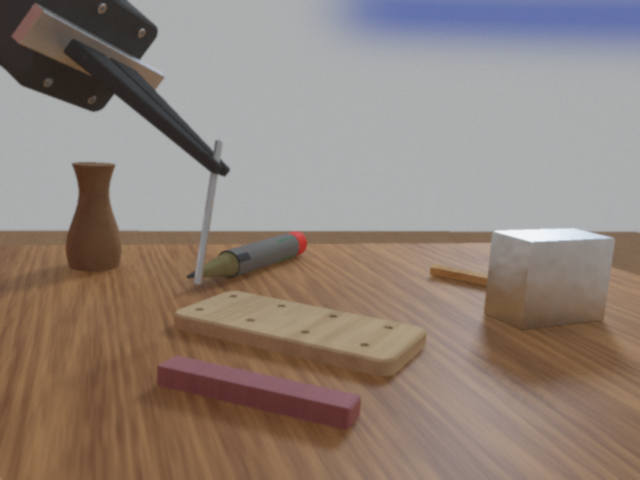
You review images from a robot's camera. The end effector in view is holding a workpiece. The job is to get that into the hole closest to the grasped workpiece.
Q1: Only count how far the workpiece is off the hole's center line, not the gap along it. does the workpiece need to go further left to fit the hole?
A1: no

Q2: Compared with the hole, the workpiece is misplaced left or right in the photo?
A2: Left

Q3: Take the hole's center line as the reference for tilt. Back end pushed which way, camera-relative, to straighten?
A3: Toward the camera.

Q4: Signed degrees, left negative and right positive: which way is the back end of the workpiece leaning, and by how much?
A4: +7°

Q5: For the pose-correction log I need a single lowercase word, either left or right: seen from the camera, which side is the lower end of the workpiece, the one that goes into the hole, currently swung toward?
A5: left

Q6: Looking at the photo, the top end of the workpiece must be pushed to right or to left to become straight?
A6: left
